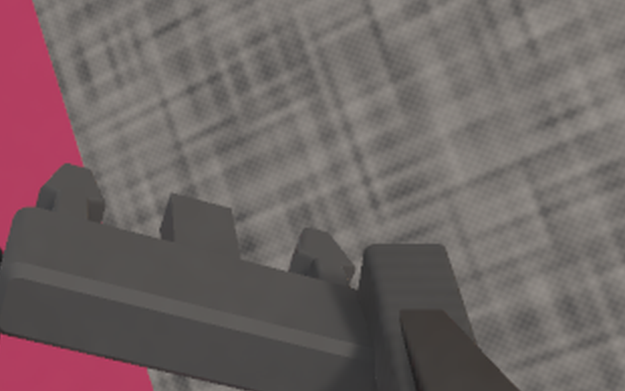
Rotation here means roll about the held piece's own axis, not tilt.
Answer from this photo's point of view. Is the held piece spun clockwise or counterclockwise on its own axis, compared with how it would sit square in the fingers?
clockwise
